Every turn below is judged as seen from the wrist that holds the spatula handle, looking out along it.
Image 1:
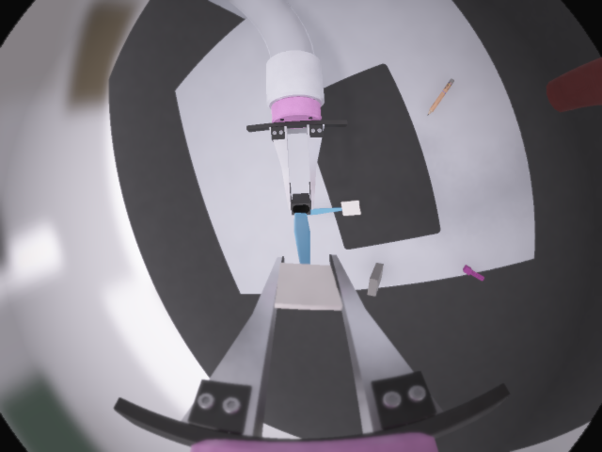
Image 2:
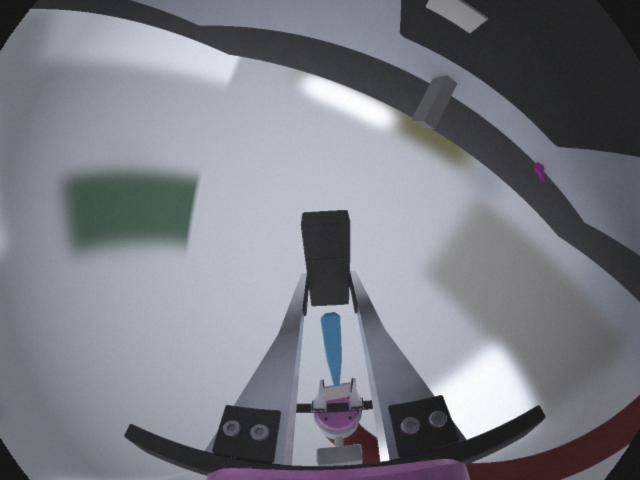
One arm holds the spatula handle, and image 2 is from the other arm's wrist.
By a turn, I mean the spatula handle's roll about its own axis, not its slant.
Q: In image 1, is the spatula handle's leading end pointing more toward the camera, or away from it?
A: Away

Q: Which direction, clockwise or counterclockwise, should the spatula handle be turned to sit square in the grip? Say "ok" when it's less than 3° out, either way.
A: Counterclockwise
